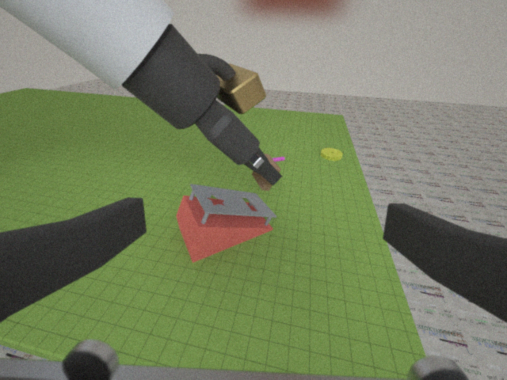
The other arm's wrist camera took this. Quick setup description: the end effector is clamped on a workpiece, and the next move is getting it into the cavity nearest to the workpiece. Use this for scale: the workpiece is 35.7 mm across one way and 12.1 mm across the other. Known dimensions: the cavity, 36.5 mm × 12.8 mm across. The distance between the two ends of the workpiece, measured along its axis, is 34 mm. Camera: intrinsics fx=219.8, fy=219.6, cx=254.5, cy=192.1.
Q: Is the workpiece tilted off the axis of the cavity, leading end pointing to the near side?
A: No
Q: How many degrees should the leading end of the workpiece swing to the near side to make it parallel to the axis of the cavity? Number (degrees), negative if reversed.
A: 10
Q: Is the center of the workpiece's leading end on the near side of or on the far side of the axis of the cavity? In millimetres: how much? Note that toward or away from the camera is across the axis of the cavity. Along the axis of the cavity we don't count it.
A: Can't tell exactly from this view: probably between 11.0 mm to the near side and 4.0 mm to the far side. A closer look or another angle would help.
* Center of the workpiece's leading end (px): (260, 182)
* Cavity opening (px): (249, 203)
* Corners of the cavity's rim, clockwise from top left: (240, 195), (247, 196), (259, 211), (252, 211)
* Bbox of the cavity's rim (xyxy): [240, 195, 259, 211]
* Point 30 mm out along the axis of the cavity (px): (258, 185)
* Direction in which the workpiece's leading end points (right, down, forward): [-0.39, 0.77, 0.51]
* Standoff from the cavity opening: 34.8 mm
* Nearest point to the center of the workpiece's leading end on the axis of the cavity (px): (260, 182)
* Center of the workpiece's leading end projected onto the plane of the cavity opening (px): (249, 203)
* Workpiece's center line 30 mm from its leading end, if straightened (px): (269, 162)
